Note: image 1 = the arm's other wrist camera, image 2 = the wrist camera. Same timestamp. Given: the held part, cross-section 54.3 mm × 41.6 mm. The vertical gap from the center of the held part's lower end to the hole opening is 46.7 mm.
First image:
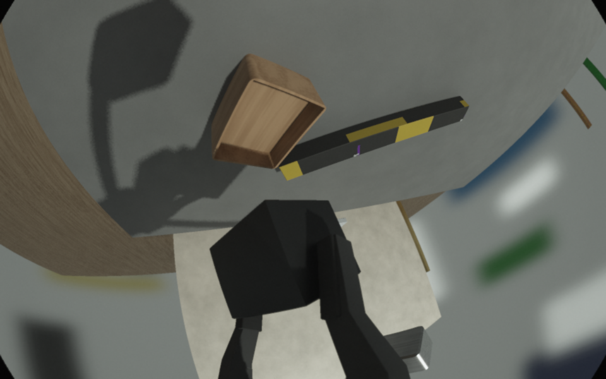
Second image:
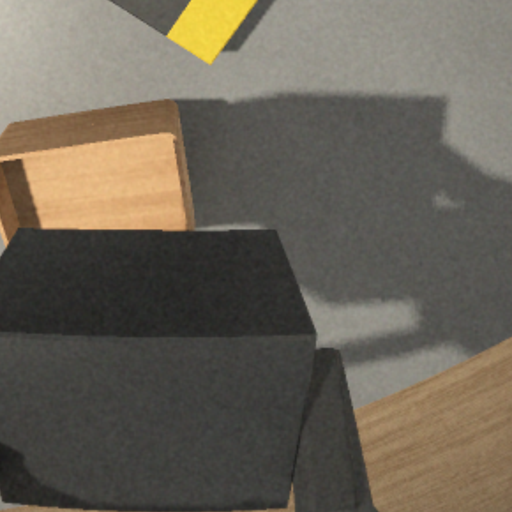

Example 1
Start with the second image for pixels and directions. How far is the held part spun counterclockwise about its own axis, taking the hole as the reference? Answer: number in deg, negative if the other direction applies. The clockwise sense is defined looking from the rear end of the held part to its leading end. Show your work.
Across its leading end, its midline runs from (31, 310) to (266, 312)
Matched to the hole, that would run from (34, 324) to (266, 297)
So it's rolled about 9° clockwise
Answer: -9

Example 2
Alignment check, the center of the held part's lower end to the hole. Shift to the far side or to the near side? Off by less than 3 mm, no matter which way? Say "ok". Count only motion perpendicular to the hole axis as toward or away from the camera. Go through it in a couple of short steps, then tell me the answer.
The second image: leading end at (147, 313), hole at (90, 216)
The first image: leading end at (265, 225), hole at (265, 133)
Let g be the gap along the axis, d the offset away from the second image's camera, and s the offset to the right in the second image
s ≈ 18.2 mm
In the second image it looks 17.9 mm out along the axis: 0.53 g + 0.85 d - 0.09 s = 17.9
In the first image it looks 43.8 mm out along the axis: 0.71 g - 0.59 d + 0.38 s = 43.8
Solving: g = 46.8 mm, d = -6.2 mm
Answer: far side

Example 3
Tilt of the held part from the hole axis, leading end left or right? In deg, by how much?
right, 2 deg

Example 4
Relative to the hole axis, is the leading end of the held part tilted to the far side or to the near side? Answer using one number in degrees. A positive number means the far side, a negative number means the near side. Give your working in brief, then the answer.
Leading end at (147, 313)
30 mm back along its center line: (140, 401)
If it were straight, that would be at (142, 417)
The difference has a component of 14.2 px to the near side
At about 3.47 px/mm, that's 14.2 / 3.47 = 4.1 mm
Its rear end leans asin(4.1 / 30) = 8° that way, so its leading end points to the far side
Answer: 8

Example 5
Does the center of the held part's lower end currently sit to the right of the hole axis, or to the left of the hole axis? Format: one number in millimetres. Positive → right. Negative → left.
18.2

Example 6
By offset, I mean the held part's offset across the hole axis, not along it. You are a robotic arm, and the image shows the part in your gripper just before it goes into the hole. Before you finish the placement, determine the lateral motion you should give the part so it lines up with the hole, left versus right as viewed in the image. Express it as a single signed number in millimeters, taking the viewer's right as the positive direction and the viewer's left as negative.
-18.2 mm

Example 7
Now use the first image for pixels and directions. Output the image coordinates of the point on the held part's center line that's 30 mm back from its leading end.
(287, 281)

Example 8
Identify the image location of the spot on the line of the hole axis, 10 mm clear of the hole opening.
(269, 146)

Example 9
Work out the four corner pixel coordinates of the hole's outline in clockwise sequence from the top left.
(253, 80), (325, 108), (274, 168), (213, 158)

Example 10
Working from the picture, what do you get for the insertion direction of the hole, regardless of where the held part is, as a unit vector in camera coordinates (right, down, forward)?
[-0.28, -0.85, 0.46]

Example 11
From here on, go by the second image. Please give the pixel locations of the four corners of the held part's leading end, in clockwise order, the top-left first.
(21, 229), (272, 231), (259, 381), (41, 378)

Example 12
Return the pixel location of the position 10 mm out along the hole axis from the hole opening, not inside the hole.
(85, 234)

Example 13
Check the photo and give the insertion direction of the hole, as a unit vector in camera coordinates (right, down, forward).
[-0.02, -0.43, 0.90]

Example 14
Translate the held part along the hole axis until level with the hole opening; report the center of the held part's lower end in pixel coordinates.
(153, 209)

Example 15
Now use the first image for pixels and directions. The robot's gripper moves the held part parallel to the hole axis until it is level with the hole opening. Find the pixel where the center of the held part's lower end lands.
(251, 154)
